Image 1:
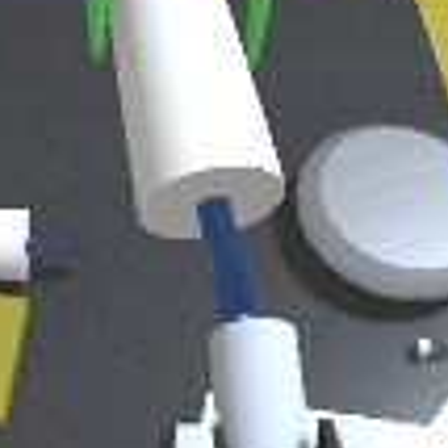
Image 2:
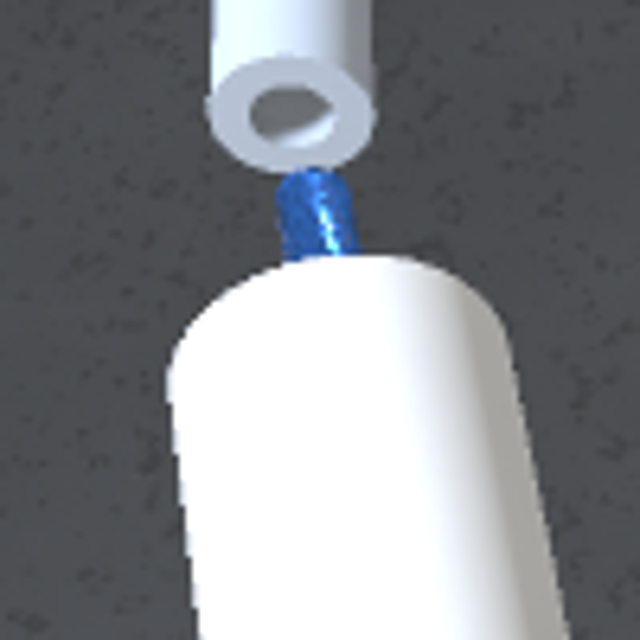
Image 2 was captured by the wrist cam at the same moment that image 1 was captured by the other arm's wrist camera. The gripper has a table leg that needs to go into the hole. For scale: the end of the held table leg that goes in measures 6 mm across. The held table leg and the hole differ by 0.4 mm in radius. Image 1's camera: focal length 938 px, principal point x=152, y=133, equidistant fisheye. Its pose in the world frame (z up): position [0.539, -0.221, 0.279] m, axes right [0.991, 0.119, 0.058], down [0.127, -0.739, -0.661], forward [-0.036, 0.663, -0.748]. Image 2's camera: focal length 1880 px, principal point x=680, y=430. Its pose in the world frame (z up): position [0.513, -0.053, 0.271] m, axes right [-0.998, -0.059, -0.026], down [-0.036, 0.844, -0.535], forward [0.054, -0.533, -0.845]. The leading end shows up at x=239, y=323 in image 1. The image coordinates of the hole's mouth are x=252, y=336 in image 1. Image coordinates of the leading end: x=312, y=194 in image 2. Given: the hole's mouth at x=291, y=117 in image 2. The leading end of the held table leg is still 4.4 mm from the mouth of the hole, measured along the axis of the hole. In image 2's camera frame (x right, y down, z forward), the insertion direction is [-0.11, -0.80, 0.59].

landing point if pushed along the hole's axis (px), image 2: x=312, y=155
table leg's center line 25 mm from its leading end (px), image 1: x=207, y=184
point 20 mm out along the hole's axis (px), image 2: x=287, y=306
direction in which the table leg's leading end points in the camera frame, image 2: [-0.23, -0.73, 0.64]
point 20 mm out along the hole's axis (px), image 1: x=239, y=222

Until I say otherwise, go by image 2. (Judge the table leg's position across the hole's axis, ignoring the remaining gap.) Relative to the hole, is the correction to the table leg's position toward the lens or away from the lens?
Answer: Toward the lens

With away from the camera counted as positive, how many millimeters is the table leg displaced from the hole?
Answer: 4.2 mm

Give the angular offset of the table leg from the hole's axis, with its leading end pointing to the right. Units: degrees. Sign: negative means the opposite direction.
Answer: -6
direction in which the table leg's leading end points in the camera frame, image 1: [0.17, 0.83, -0.52]
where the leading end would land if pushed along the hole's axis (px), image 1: x=242, y=349

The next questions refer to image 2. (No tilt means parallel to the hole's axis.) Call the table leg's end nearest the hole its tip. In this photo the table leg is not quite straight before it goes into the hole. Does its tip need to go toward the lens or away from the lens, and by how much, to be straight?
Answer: Toward the lens, 6°

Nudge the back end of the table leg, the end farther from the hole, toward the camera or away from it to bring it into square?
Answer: Away from it

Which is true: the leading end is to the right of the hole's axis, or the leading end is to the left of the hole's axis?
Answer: right

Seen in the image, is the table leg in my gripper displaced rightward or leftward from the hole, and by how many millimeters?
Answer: Rightward, 1.7 mm

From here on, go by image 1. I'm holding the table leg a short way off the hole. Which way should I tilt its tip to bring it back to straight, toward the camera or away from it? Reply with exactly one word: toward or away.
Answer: toward

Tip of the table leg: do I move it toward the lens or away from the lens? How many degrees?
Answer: Toward the lens, 6°
